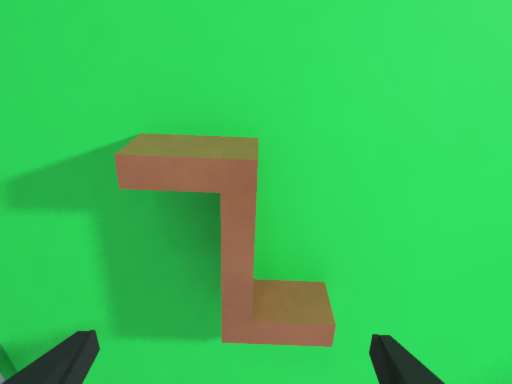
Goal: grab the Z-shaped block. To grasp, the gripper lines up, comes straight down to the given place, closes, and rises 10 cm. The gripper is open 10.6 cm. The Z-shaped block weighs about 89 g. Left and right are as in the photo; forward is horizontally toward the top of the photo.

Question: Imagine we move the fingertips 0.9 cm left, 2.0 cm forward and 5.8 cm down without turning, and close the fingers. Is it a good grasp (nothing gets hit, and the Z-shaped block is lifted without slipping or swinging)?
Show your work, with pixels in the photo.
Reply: Open fingertips: (122, 222) and (325, 224)
Their height above the table: 1.0 cm
Way in: clear.
The fingers overlap it by 2.4 cm from their tips.
Width at the pads: 1.5 cm
Once gripped, the pads press on it head-on.
Weight: about 89 g
Center of mass: (239, 243), 0.8 cm horizontally from the middle of where it's gripped
The pads can hold that.
Answer: Yes.

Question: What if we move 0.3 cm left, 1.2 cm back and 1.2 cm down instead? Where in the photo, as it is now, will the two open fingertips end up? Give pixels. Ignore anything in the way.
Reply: (107, 337) and (350, 340)

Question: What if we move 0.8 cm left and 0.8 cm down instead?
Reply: (87, 323) and (344, 326)
